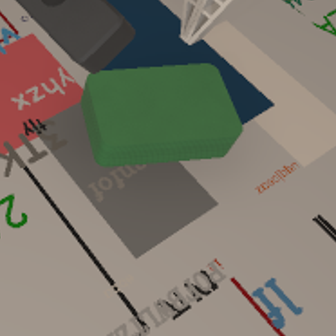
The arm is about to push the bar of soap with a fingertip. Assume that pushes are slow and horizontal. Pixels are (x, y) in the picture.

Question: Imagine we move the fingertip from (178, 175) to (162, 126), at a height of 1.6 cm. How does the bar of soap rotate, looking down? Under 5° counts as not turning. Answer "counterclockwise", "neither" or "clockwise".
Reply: neither
